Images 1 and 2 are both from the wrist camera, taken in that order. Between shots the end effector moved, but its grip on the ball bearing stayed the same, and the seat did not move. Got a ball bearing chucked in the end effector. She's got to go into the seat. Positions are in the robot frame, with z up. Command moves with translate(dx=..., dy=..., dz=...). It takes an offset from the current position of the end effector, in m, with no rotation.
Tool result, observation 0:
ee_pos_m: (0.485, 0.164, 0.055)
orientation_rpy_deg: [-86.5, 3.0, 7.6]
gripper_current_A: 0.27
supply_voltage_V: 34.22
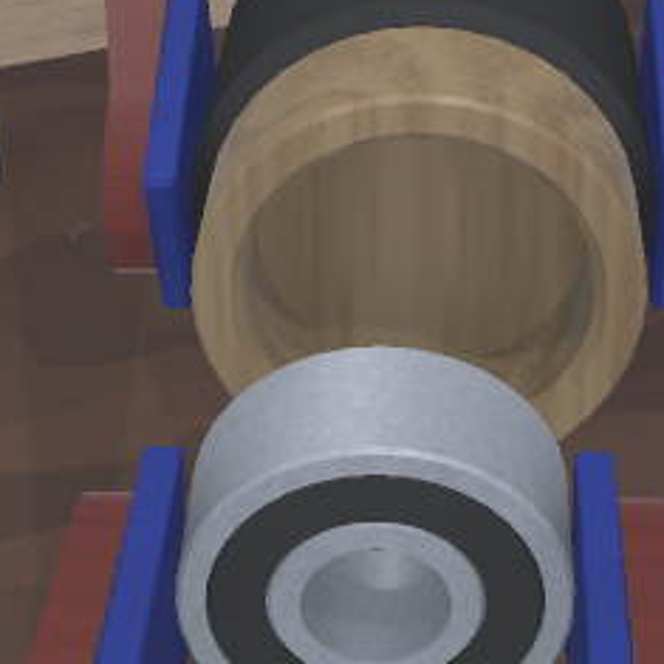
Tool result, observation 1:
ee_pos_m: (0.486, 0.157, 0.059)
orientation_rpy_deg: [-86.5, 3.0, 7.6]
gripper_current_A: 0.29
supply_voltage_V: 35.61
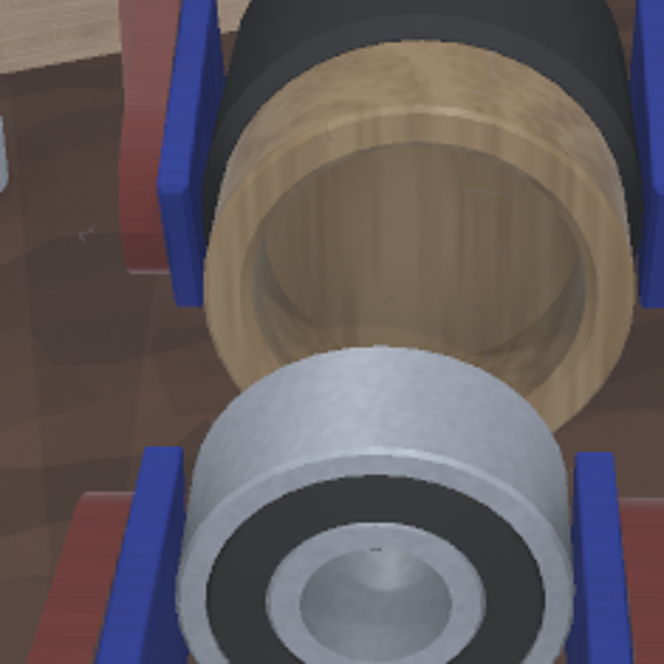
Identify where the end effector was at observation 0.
(0.485, 0.164, 0.055)
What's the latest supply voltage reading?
35.61 V
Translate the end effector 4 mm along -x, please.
translate(dx=-0.004, dy=0.000, dz=0.000)
